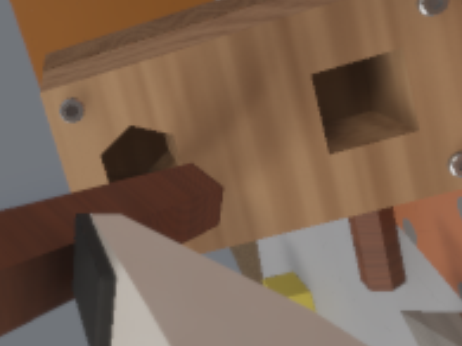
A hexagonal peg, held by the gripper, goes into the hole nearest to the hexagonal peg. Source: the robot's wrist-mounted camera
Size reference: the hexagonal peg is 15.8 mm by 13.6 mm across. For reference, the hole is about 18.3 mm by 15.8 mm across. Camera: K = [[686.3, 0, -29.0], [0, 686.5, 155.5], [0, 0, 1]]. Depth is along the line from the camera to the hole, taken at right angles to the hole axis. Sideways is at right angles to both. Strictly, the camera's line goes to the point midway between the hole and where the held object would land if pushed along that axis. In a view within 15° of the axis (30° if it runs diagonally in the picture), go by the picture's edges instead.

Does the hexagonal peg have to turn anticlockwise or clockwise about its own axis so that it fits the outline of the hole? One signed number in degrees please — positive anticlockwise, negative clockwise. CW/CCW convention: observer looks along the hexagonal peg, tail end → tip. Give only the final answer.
20
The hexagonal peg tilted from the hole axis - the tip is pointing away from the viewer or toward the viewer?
Away
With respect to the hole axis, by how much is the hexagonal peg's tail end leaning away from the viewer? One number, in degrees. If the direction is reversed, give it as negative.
-22
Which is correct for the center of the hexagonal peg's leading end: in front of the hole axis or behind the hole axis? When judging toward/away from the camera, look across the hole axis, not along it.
Behind
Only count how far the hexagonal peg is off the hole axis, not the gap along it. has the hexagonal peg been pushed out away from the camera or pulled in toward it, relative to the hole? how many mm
pushed out away from the camera, 9 mm
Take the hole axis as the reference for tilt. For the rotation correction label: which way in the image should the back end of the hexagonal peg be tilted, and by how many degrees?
Right, 22°
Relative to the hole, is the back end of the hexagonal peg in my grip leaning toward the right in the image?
No
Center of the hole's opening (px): (142, 164)
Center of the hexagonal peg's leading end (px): (188, 199)
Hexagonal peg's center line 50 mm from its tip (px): (73, 242)
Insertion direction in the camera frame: [0.12, -0.25, 0.96]
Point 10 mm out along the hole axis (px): (147, 178)
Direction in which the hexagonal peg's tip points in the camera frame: [0.60, -0.08, 0.80]
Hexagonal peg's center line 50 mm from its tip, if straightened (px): (254, 313)
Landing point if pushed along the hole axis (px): (183, 191)
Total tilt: 31 degrees
